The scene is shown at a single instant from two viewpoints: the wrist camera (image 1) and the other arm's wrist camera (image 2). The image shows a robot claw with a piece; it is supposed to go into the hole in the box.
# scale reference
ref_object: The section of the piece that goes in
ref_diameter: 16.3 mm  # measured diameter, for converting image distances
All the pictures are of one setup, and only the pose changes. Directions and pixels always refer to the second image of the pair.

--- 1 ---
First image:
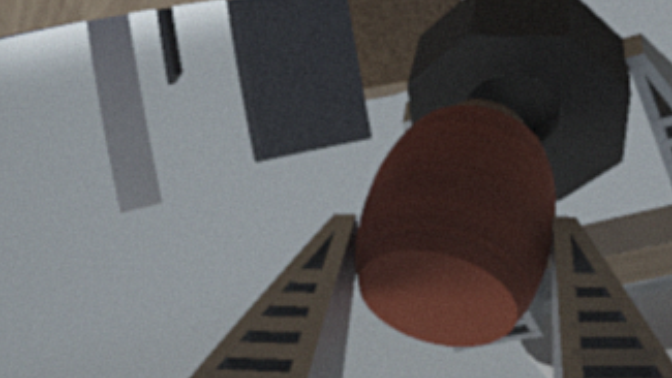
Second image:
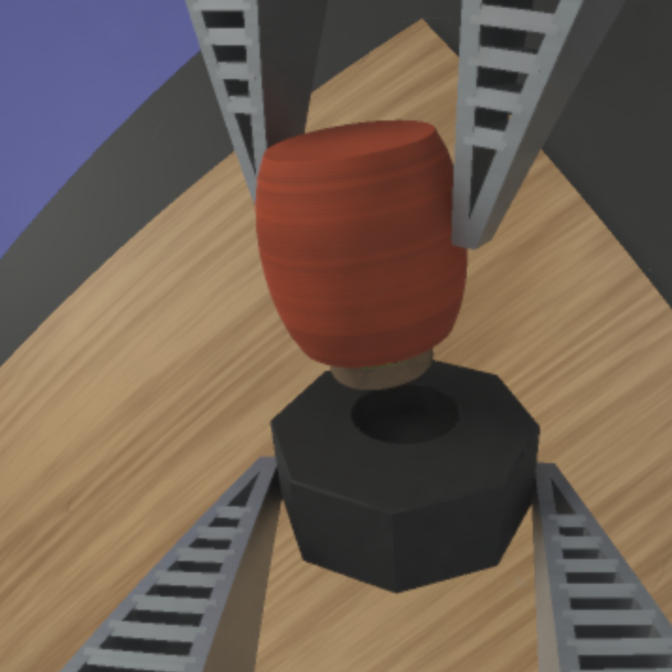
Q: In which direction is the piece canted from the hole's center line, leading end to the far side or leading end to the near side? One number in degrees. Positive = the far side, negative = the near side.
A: -1
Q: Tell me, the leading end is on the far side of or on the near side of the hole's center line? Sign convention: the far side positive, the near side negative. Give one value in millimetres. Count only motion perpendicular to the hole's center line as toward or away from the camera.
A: 3.2
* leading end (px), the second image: (382, 364)
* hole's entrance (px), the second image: (406, 411)

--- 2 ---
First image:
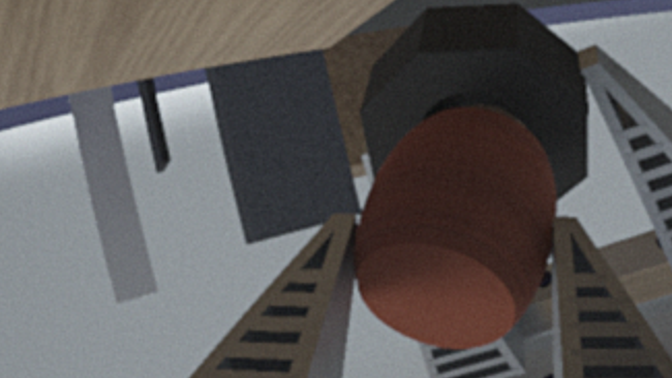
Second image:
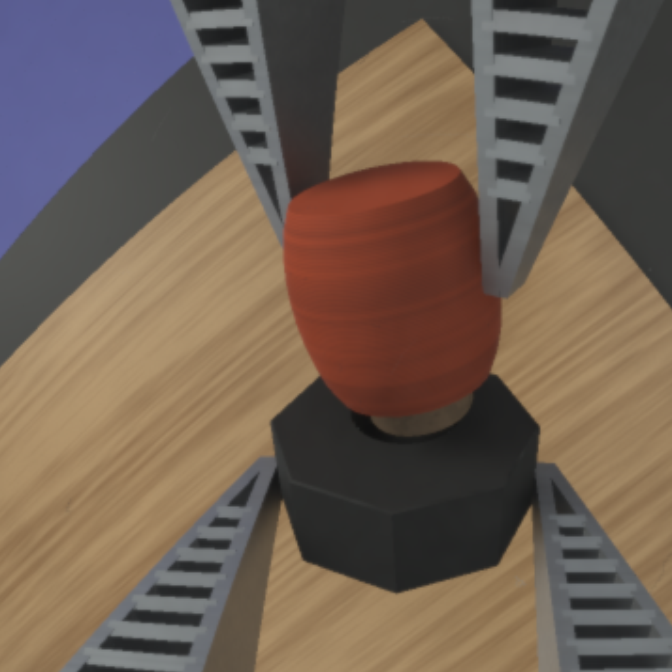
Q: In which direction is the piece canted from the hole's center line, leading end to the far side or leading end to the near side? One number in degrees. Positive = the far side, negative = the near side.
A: -2
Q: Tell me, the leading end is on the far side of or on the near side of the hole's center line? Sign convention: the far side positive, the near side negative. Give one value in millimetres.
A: -1.5
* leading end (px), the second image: (422, 407)
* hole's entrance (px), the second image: (406, 411)

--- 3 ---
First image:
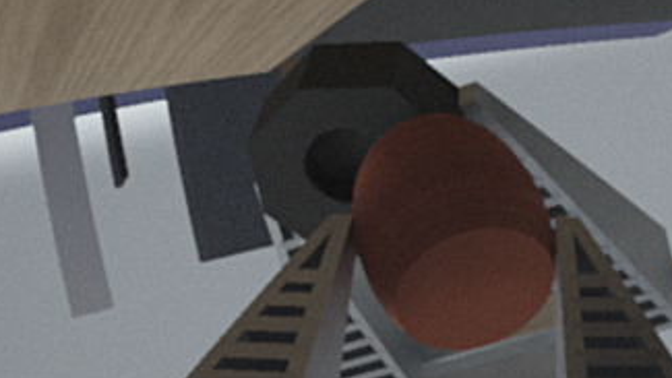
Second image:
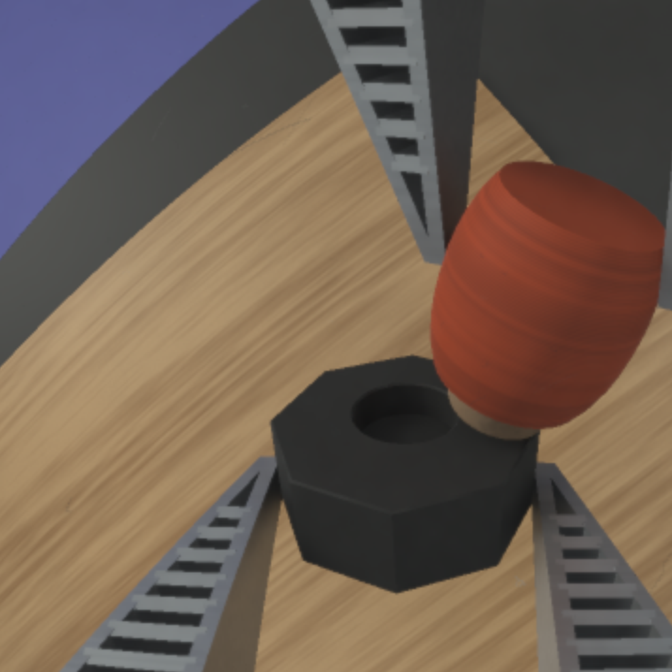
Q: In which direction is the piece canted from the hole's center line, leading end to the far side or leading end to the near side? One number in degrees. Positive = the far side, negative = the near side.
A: 6
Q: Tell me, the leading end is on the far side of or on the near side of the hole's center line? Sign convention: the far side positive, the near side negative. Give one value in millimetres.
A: -1.4
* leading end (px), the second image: (496, 405)
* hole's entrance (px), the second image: (406, 411)

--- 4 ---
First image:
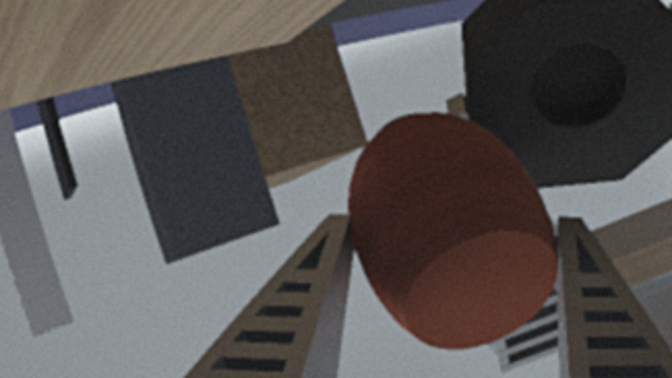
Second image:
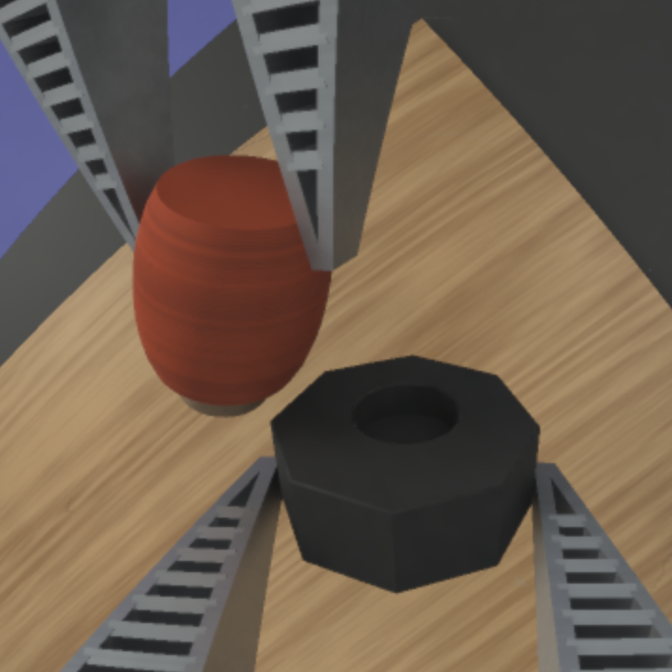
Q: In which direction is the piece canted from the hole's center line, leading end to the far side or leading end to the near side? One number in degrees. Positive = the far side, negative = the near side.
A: 10
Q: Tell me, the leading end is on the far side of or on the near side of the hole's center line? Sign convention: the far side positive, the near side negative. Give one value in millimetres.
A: 10.8
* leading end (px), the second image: (223, 385)
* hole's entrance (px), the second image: (406, 411)

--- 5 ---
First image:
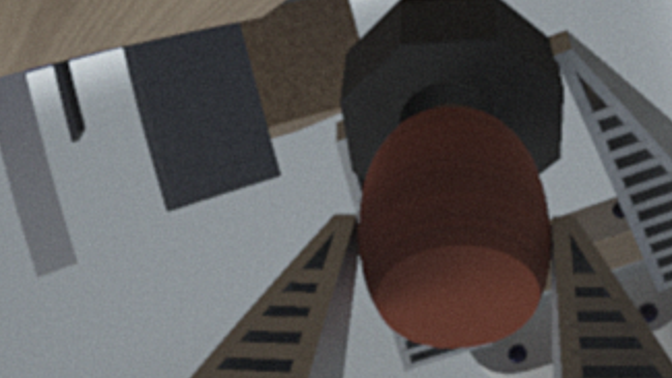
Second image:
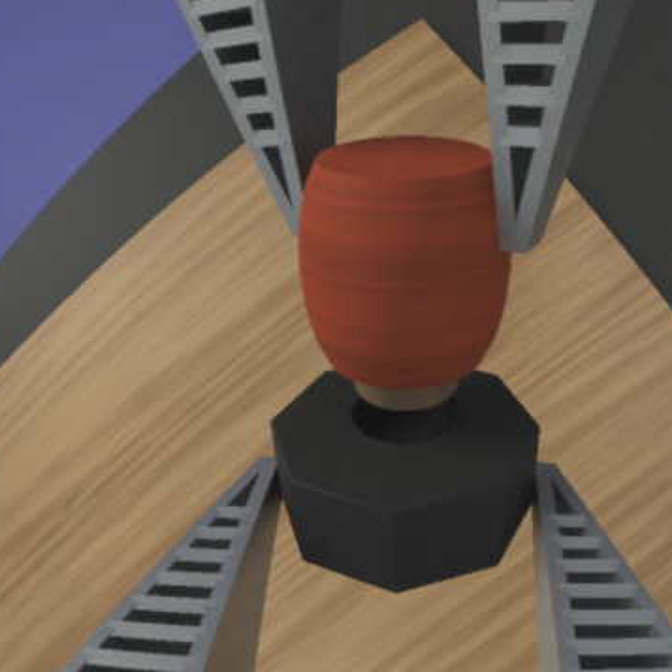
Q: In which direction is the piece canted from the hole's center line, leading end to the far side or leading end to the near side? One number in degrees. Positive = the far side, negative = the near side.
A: 0
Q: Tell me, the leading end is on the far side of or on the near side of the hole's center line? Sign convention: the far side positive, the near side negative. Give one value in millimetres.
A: 0.1
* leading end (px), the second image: (407, 383)
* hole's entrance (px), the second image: (406, 411)
